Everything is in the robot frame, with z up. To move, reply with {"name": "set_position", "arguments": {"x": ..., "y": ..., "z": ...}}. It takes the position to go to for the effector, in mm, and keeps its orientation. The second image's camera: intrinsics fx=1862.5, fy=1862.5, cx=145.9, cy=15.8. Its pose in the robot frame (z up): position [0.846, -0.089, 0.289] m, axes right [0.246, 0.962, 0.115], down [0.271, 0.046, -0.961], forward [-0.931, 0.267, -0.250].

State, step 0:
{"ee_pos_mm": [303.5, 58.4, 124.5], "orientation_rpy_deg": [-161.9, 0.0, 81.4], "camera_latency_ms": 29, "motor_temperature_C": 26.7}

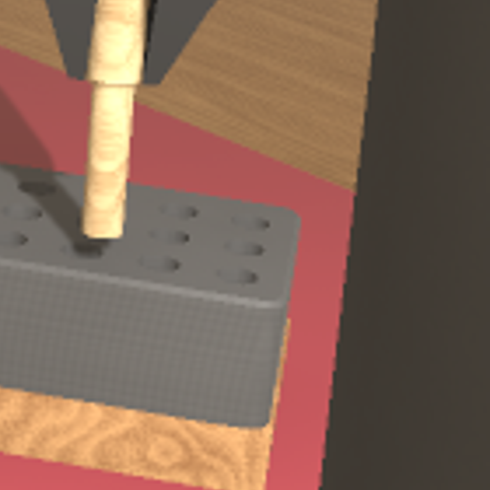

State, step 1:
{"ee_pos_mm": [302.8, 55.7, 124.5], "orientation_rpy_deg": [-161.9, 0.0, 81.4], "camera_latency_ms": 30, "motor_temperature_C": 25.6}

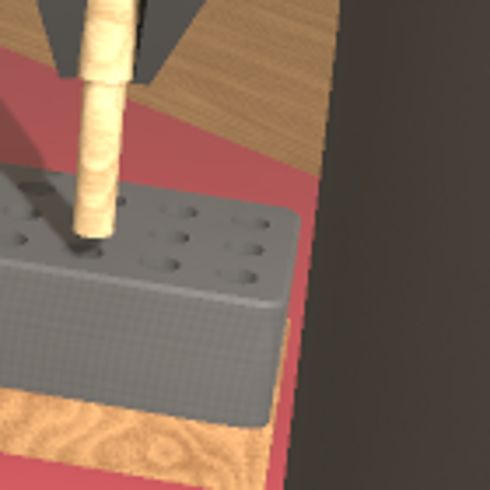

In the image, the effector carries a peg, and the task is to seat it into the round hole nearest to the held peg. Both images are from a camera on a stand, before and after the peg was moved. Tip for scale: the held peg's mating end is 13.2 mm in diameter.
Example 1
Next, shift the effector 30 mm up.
{"name": "set_position", "arguments": {"x": 302.8, "y": 55.7, "z": 154.5}}
